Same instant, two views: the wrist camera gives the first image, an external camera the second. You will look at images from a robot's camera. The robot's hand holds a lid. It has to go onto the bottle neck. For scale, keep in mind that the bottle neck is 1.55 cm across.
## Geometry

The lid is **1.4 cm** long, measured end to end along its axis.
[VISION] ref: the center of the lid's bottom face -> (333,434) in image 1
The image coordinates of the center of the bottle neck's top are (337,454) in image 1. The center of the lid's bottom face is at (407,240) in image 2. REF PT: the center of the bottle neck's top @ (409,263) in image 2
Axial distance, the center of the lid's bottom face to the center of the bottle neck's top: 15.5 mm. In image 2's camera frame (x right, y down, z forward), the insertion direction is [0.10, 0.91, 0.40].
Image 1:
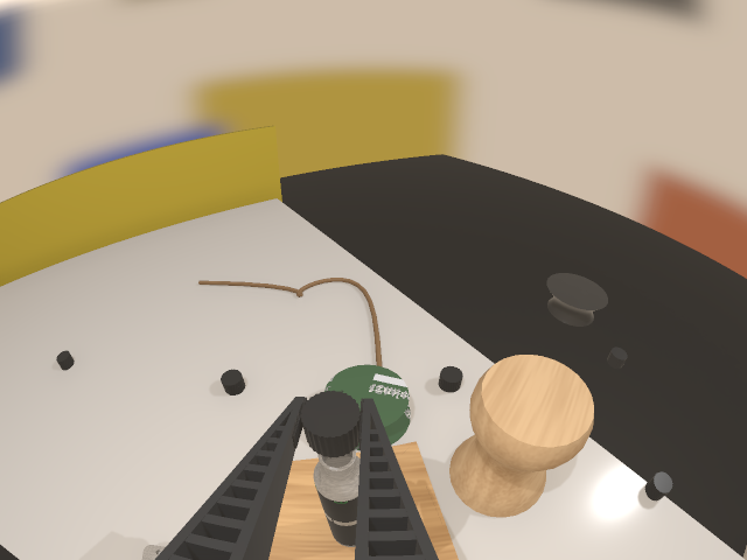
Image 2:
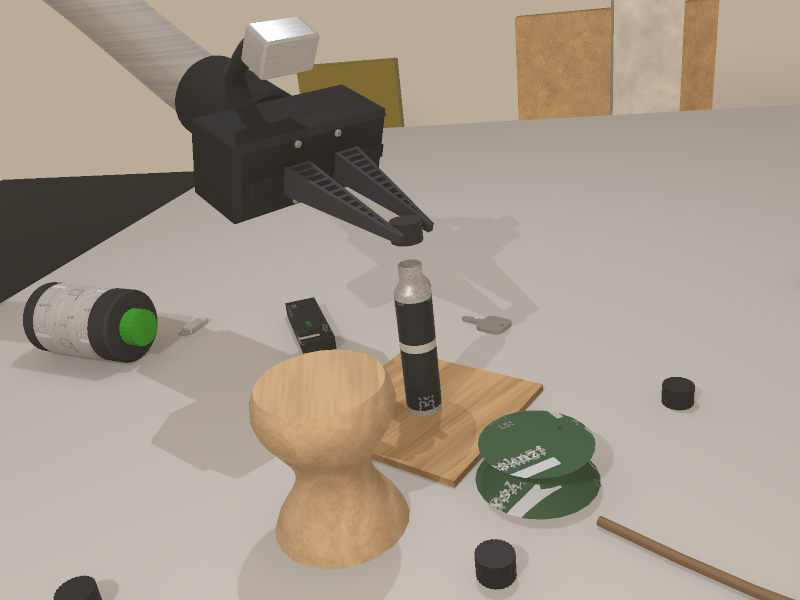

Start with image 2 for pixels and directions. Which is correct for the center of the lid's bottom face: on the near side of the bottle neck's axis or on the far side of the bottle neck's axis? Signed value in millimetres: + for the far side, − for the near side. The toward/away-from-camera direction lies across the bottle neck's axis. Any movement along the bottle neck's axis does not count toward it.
0
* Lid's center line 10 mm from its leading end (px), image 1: (331,419)
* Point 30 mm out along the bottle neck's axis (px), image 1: (330,411)
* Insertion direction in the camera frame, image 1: [0.00, 0.85, 0.52]
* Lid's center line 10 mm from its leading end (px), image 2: (405,225)
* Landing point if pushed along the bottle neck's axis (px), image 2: (409,263)
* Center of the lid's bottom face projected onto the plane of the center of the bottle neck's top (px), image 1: (337,454)
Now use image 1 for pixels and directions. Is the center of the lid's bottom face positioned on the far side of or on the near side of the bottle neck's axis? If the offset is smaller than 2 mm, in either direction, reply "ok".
ok
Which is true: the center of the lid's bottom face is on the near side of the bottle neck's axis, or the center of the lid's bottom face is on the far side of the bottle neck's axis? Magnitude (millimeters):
0 mm
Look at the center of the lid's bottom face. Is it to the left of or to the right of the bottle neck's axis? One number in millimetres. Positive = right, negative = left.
0
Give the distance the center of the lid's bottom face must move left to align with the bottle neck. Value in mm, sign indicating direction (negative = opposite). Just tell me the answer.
0
